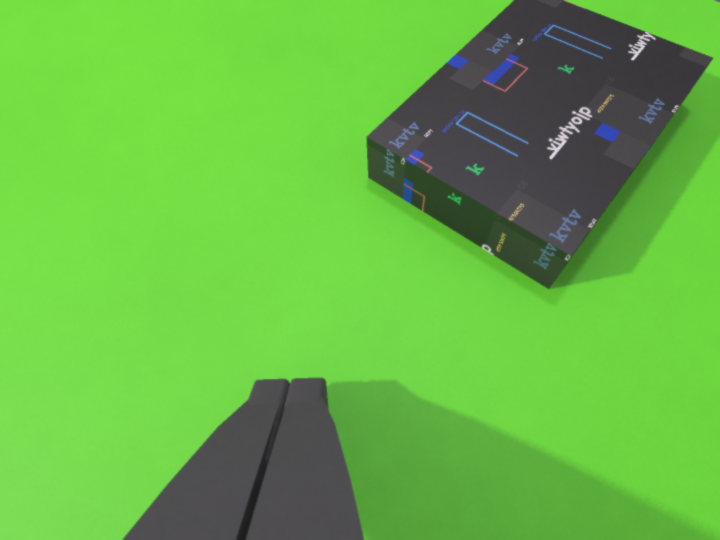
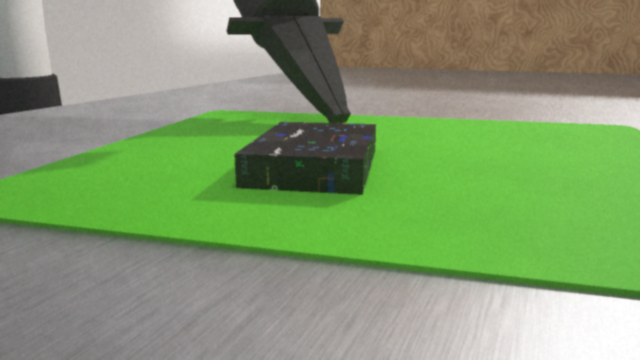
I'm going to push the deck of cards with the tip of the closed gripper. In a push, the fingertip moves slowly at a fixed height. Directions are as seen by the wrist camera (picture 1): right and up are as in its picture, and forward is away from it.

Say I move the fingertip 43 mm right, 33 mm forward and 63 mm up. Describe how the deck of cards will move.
It slides, and turns clockwise by about 5° (seen from above).

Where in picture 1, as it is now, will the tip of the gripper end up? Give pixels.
[448, 159]

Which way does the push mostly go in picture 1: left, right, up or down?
up

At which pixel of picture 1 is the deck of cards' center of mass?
[537, 119]

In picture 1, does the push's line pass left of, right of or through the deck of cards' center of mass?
Left of it

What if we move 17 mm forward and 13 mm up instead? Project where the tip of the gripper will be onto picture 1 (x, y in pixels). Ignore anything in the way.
[301, 334]

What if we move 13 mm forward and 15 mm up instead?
[299, 325]

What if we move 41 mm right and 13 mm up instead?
[468, 342]
